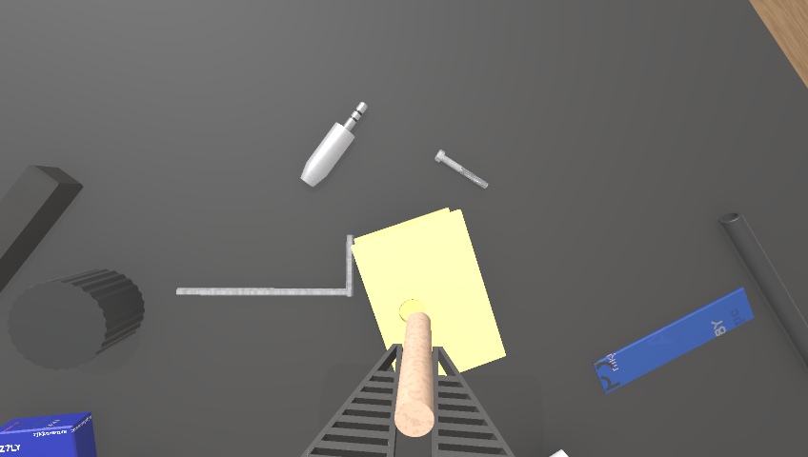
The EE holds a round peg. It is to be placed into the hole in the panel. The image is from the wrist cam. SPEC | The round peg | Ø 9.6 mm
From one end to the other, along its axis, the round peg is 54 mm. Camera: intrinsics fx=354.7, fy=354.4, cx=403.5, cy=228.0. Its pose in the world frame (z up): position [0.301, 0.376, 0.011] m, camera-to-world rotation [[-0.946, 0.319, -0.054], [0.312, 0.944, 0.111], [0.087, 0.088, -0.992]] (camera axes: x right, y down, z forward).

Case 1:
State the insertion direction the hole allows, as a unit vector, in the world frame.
[0.00, 0.00, -1.00]
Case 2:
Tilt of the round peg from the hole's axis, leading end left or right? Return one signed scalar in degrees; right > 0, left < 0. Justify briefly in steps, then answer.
Leading end at (418, 323)
50 mm back along its center line: (414, 409)
If it were straight, that would be at (444, 394)
The difference has a component of 33.3 px left
At about 4.02 px/mm, that's 33.3 / 4.02 = 8.3 mm
Its back end leans asin(8.3 / 50) = 10° that way, so its leading end points right
Answer: 10
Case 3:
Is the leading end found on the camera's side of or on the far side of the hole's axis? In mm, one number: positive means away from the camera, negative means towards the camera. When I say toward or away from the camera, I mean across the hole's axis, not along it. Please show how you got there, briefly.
Leading end at (418, 323), hole at (412, 312)
Gap along the axis ≈ 3.2 mm
Pushed straight in, it lands at (417, 320)
Its miss has a component of 9.5 px away from the camera
Scale that way ≈ 2.43 px/mm
Offset = 9.5 / 2.43 = 3.9 mm
Answer: 3.9
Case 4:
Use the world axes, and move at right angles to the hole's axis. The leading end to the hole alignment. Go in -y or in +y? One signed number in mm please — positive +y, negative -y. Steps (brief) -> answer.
Move right ≈ -1.1 mm, along [-1.00, -0.01, 0.00]
Move away from the camera ≈ -3.9 mm, along [-0.01, 1.00, 0.00]
y: -1.1 × -0.01 + -3.9 × 1.0 = -3.9 mm
Answer: -3.9
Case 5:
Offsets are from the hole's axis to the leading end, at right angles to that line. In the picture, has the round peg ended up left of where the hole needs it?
No
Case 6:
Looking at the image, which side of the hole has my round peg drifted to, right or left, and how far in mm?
Right, 1.1 mm
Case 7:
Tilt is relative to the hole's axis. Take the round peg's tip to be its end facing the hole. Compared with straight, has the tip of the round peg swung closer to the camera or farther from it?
closer
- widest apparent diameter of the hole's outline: 25 px
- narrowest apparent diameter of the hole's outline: 24 px
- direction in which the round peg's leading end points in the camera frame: [0.06, -0.17, 0.98]
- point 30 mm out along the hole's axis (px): (422, 343)
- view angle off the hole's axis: 19°
